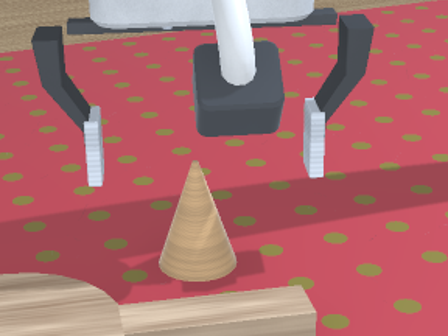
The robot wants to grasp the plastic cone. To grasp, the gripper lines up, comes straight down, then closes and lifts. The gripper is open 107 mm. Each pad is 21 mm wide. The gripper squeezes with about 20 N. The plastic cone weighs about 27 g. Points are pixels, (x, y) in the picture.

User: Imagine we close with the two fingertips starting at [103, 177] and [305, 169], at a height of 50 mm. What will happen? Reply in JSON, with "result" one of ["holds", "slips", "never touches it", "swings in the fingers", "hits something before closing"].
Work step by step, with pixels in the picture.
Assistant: Way in: clear.
The fingers overlap it by 9 mm from their tips.
Width at the pads: 9 mm
Once gripped, the pads press on it about 20° from head-on.
Weight: about 27 g
Center of mass: [197, 236], 0 mm horizontally from the middle of where it's gripped
The pads can hold that.
Answer: {"result": "holds"}
